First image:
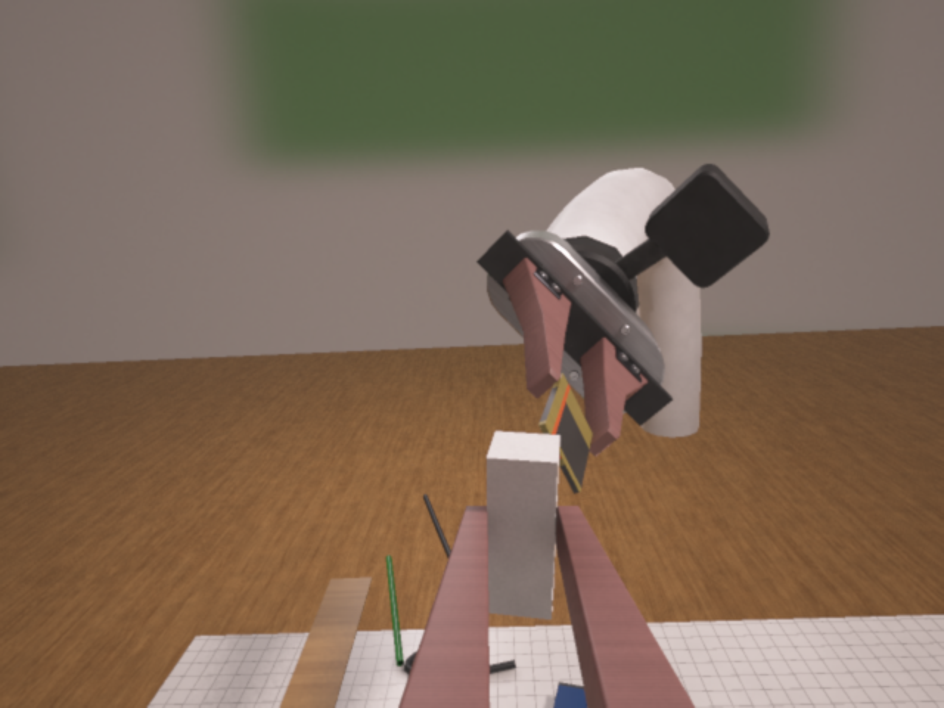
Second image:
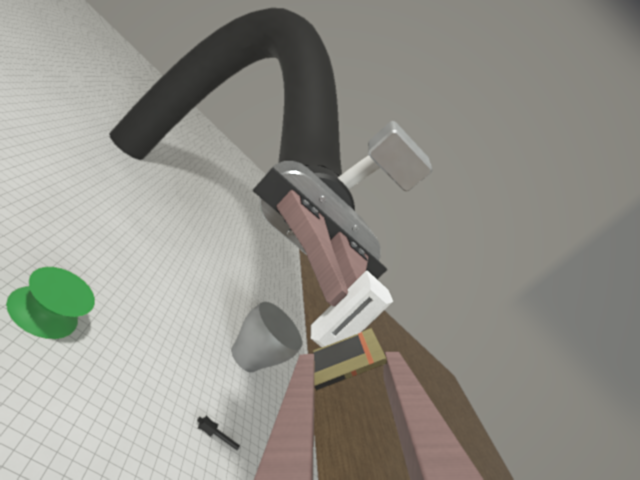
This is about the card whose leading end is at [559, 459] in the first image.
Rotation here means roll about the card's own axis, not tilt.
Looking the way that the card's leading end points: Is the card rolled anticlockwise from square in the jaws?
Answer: Yes
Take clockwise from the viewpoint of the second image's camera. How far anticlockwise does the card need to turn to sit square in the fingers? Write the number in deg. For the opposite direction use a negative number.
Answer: -20.1
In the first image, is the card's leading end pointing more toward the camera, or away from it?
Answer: Toward
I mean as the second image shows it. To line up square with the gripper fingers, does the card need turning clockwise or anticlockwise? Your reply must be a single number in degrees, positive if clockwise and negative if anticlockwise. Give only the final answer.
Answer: 20.1
